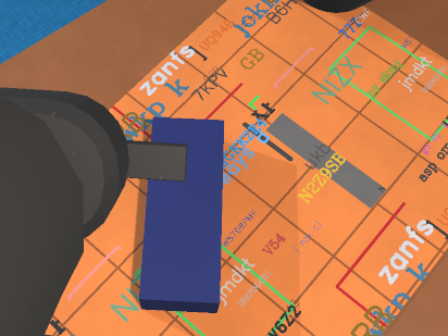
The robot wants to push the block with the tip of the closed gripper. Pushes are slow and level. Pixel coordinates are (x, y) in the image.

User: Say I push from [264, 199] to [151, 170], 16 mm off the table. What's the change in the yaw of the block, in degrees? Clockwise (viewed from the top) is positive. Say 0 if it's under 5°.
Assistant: -39

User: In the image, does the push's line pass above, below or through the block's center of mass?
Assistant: Above it

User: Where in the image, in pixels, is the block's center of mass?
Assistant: [183, 212]

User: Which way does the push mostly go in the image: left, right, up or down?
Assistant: left
